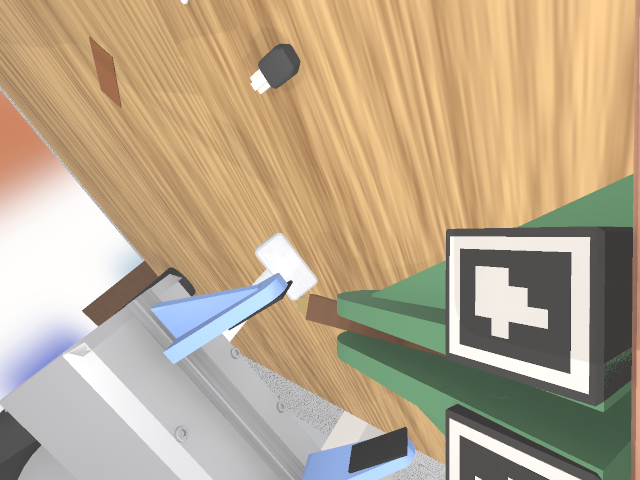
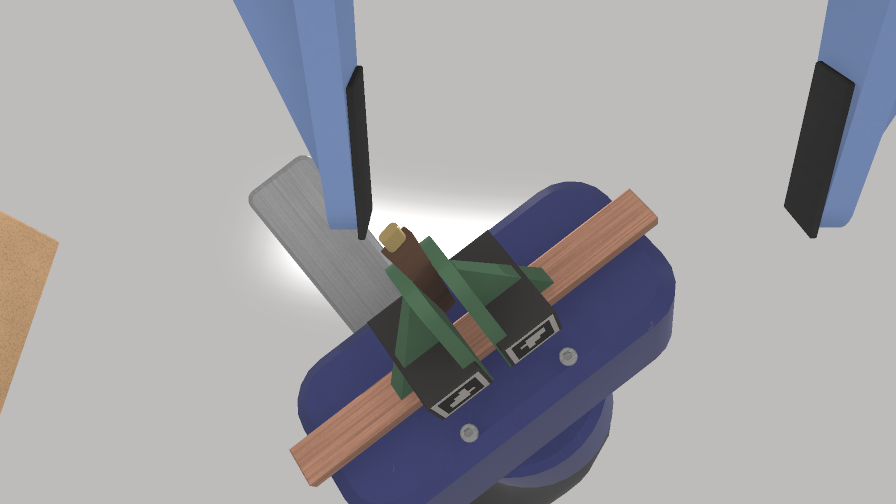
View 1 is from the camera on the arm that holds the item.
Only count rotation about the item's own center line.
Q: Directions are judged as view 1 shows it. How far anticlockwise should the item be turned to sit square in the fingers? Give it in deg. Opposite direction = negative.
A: 12
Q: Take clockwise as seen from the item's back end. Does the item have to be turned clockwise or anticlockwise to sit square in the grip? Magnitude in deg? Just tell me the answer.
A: Anticlockwise, 12°
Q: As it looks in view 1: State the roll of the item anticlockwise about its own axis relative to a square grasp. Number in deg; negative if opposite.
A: -12
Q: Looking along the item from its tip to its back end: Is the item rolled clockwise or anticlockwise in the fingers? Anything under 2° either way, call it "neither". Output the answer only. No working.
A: Anticlockwise
